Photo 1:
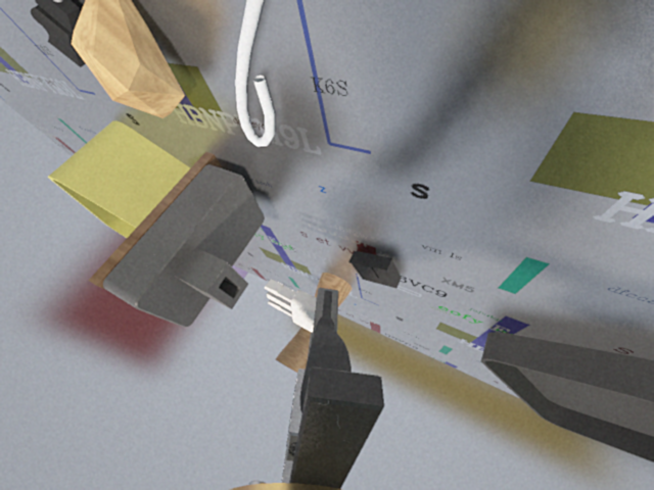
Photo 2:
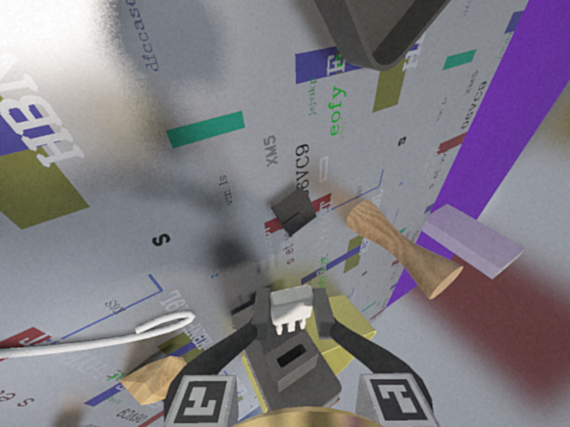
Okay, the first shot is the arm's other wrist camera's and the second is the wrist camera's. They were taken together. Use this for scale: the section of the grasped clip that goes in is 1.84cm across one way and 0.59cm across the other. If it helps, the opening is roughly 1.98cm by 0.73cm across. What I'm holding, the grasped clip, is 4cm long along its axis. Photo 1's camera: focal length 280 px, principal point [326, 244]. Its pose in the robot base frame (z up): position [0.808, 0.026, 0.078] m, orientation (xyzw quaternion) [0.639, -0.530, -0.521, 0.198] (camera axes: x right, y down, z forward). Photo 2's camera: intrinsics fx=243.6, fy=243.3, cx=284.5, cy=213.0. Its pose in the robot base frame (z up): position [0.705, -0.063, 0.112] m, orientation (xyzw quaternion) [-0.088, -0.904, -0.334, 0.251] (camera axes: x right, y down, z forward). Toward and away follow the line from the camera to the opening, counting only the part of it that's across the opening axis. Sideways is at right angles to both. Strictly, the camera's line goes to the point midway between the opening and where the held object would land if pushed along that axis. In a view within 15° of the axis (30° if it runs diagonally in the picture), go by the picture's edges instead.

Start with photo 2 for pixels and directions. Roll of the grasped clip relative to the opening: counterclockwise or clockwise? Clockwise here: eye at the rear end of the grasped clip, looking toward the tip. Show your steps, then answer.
Across its tip, its midline runs from [277, 330] to [302, 323]
Matched to the opening, that would run from [278, 333] to [301, 320]
So it's rolled about 17° clockwise
Final answer: clockwise

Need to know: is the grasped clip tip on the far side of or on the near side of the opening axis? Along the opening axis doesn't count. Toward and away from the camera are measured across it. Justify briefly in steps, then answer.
Photo 2: tip at [290, 326], opening at [291, 354]
Photo 1: tip at [269, 291], opening at [230, 287]
Let g be the gap along the axis, d the offset away from photo 2's camera, and s the offset to the right in photo 2
s ≈ -1.2 mm
In photo 2 it looks 15.0 mm out along the axis: 0.33 g + 0.95 d + 0.01 s = 15.0
In photo 1 it looks 19.2 mm out along the axis: 0.85 g + 0.34 d + 0.41 s = 19.2
Solving: g = 19.6 mm, d = 9.0 mm
Final answer: far side

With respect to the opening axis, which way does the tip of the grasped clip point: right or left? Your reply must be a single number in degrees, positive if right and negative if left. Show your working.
Tip at [290, 326]
30 mm back along its center line: [291, 303]
If it were straight, that would be at [290, 302]
The difference has a component of 1.0 px right
At about 1.83 px/mm, that's 1.0 / 1.83 = 0.5 mm
Its rear end leans asin(0.5 / 30) = 1° that way, so its tip points left
Final answer: -1

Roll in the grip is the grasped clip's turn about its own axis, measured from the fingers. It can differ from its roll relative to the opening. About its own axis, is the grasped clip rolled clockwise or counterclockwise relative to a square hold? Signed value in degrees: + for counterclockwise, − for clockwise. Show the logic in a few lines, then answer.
Across its tip, its midline runs from [277, 330] to [302, 323]
Square in the fingers, that would run from [276, 327] to [303, 326]
So it's rolled about 13° counterclockwise
Final answer: 13

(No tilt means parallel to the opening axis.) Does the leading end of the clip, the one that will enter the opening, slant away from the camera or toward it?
away

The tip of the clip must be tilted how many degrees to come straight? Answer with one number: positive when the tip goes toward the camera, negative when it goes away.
+2°
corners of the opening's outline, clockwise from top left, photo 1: [226, 275], [241, 288], [233, 299], [217, 287]
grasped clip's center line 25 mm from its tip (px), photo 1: [308, 312]
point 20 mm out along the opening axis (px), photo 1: [259, 303]
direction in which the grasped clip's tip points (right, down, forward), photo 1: [-0.86, -0.38, 0.33]
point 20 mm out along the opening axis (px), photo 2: [291, 342]
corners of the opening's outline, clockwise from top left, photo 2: [275, 357], [300, 341], [307, 351], [281, 369]
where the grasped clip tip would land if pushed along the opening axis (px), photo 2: [289, 339]
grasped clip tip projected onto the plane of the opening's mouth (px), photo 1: [241, 277]

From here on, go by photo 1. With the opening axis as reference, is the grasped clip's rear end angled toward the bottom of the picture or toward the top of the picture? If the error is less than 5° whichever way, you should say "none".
none

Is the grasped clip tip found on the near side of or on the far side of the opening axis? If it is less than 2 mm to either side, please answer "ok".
far side

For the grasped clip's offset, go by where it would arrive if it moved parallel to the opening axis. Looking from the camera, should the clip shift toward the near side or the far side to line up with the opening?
Near side
